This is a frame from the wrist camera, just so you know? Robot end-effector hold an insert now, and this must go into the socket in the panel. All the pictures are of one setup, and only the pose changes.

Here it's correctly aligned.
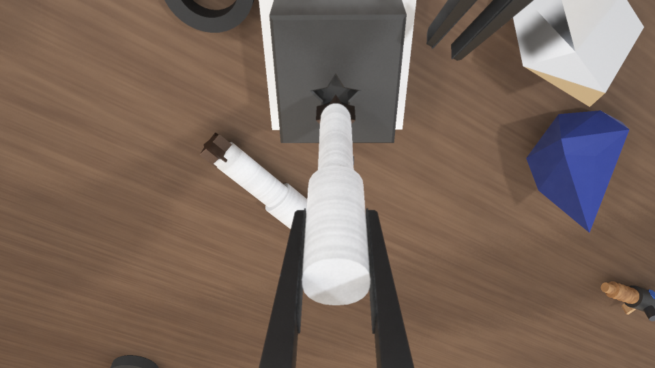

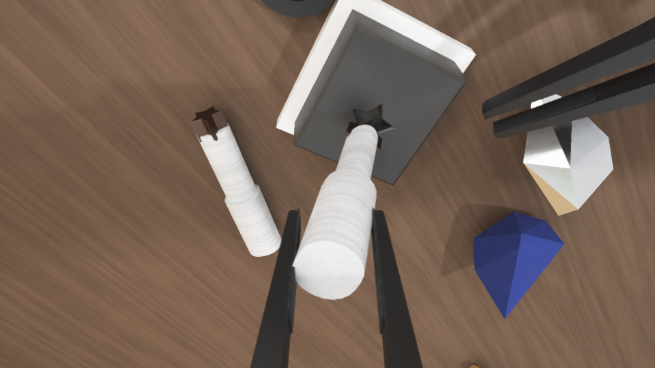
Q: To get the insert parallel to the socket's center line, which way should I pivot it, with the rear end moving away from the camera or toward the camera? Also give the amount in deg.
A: Away, 8°

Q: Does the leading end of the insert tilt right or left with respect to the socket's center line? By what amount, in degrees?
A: Right, 10°

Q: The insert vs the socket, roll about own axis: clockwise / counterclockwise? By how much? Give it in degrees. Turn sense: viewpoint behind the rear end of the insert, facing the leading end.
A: Counterclockwise, 1°

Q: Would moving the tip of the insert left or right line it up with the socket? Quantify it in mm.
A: Right, 4 mm
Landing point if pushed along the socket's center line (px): (361, 125)

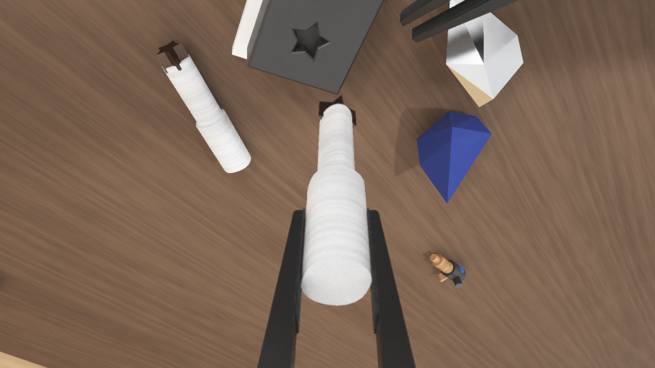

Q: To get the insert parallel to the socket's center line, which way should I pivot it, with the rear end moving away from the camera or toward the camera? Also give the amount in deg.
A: Away, 4°

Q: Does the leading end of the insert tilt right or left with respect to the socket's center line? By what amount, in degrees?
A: Right, 7°

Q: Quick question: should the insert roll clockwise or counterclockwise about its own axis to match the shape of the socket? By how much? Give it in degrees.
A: Clockwise, 6°

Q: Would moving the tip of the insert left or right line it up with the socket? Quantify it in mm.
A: Left, 6 mm
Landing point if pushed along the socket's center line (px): (319, 42)

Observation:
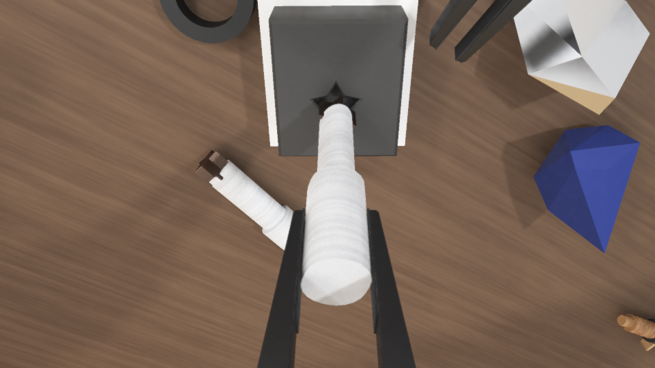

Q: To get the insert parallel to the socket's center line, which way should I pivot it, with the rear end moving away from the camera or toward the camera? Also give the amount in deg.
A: Toward, 6°

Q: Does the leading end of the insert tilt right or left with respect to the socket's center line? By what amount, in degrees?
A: 0°

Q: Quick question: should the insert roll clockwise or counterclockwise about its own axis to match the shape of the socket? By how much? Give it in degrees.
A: Counterclockwise, 19°

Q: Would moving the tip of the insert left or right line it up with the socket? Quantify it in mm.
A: 0 mm
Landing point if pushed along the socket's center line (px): (335, 108)

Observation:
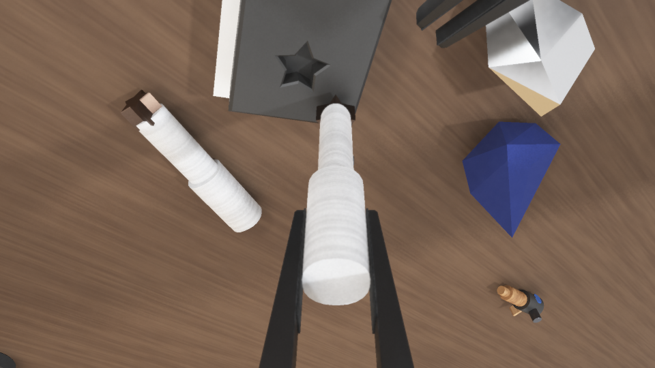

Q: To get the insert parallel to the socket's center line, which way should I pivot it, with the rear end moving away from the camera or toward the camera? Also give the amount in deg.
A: Away, 3°

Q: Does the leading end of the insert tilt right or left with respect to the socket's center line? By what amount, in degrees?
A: Right, 7°

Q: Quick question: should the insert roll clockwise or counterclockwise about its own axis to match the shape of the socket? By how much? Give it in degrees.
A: Clockwise, 14°

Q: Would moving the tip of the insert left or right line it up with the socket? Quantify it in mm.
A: Left, 11 mm
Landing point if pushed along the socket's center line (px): (334, 107)

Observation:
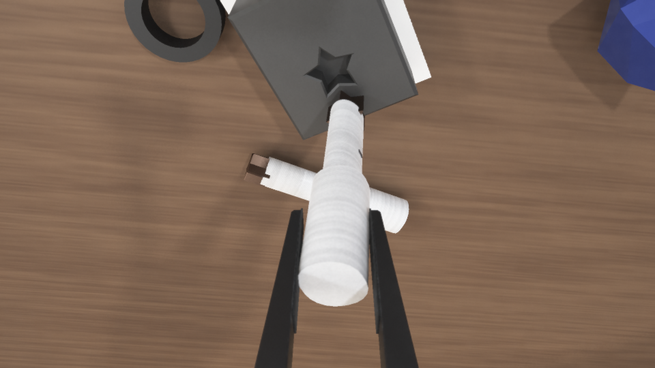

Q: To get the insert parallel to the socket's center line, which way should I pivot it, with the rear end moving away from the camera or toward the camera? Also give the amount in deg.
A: Toward, 2°

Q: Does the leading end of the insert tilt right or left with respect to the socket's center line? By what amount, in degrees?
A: Right, 4°

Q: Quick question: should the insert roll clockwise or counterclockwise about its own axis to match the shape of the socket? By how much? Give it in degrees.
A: Counterclockwise, 3°

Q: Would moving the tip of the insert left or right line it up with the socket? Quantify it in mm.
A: Left, 7 mm
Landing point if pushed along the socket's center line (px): (348, 104)

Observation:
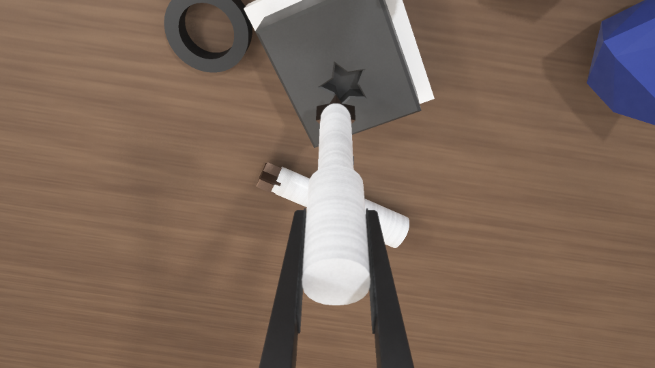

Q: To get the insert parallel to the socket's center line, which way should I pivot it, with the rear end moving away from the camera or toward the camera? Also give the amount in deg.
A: Toward, 5°

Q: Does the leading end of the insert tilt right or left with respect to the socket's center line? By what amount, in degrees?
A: Left, 3°

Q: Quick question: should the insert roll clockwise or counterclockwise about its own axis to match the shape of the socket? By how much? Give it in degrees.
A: Counterclockwise, 23°

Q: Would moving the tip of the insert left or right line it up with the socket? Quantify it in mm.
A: Right, 3 mm
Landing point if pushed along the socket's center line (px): (337, 95)

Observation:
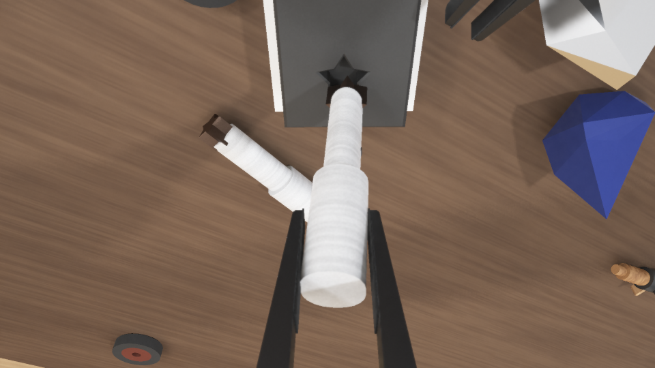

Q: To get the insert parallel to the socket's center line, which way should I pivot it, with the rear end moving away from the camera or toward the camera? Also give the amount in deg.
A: Toward, 4°

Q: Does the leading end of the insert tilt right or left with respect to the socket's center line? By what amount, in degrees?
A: Right, 4°

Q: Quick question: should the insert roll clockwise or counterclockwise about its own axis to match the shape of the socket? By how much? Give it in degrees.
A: Clockwise, 2°

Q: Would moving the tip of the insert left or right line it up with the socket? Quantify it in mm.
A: Left, 2 mm
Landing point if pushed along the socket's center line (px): (347, 86)
